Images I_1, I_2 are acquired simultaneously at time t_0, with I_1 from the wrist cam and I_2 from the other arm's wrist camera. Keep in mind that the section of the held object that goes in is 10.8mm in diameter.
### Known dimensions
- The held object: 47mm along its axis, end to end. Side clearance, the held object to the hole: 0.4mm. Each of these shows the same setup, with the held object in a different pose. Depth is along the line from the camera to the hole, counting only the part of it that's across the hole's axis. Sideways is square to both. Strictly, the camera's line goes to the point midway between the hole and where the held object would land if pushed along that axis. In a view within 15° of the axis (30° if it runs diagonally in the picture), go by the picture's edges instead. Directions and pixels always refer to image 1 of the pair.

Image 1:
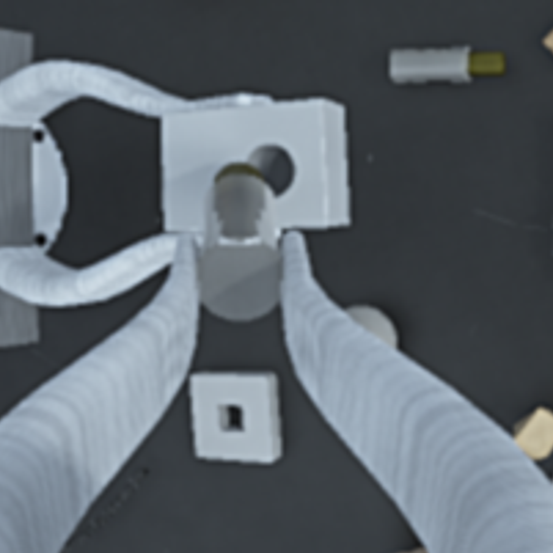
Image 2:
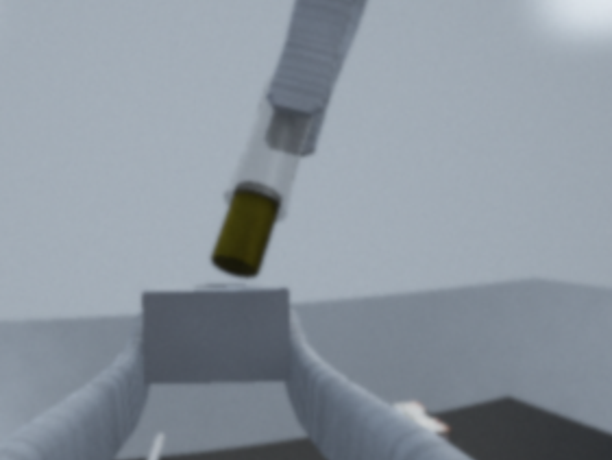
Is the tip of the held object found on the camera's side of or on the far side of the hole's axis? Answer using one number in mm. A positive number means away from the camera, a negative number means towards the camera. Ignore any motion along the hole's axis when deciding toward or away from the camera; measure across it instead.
5.1
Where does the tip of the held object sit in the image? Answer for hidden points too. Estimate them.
(238, 185)
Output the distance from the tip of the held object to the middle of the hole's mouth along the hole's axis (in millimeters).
3.9 mm

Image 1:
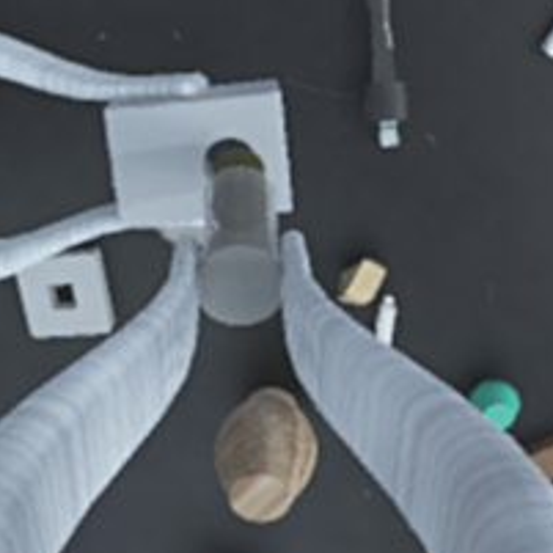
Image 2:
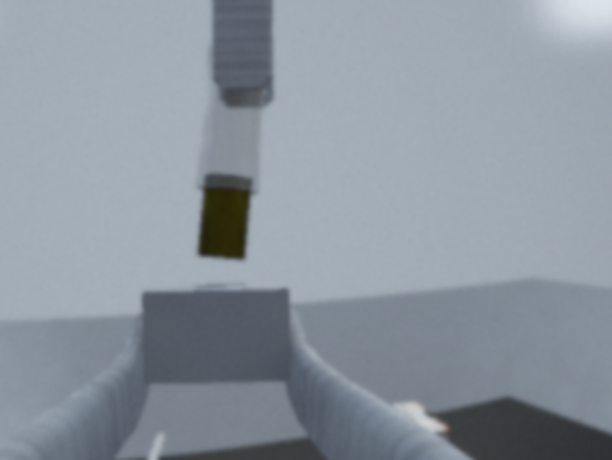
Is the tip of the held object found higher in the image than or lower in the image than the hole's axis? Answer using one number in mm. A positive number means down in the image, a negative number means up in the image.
0.0
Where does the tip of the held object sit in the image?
(239, 171)
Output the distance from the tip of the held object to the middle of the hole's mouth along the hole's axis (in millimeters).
5.8 mm

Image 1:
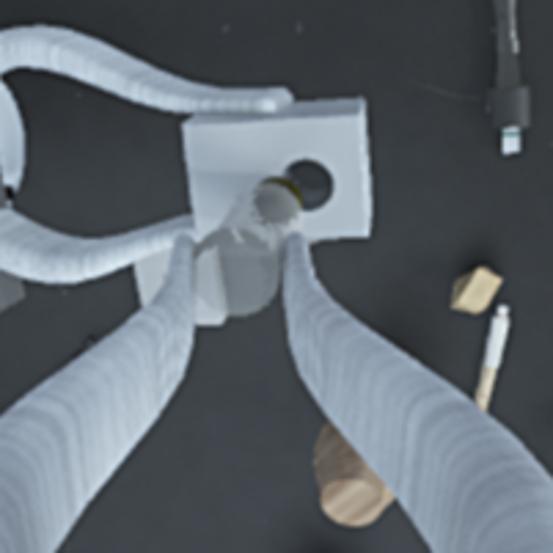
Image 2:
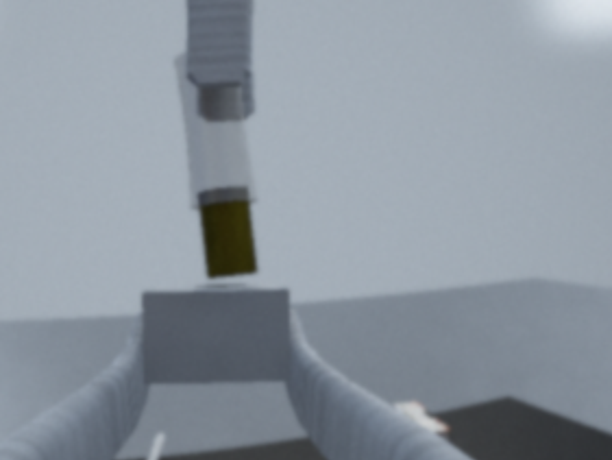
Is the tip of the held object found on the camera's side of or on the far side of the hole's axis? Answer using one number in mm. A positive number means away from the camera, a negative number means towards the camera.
4.9
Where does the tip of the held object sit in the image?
(277, 200)
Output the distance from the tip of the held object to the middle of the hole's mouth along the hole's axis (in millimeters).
2.0 mm

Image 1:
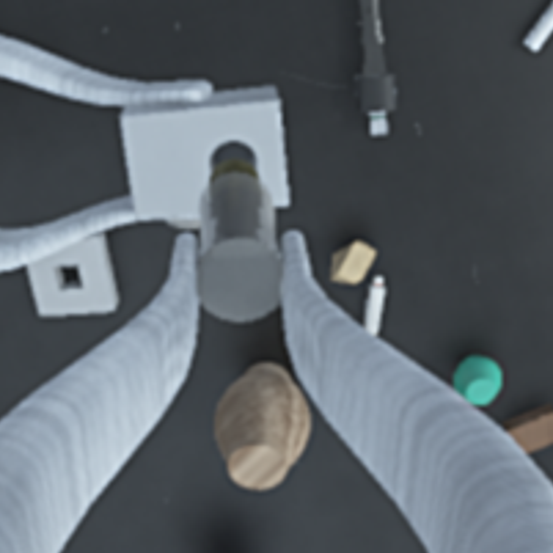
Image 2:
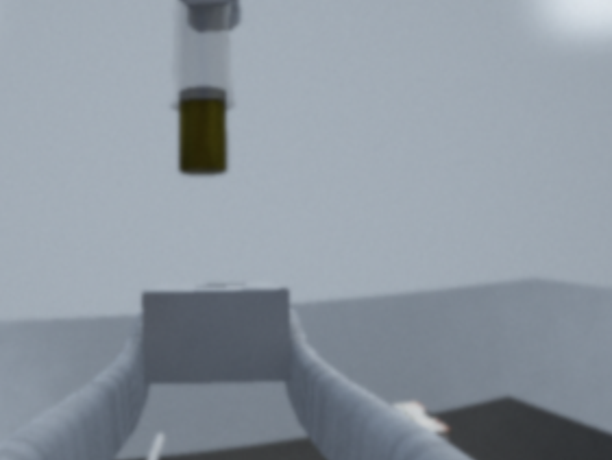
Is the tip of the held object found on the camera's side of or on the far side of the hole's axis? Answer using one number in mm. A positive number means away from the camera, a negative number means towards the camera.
-3.3
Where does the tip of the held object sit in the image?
(234, 182)
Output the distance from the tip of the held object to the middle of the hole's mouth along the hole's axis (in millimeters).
24.8 mm
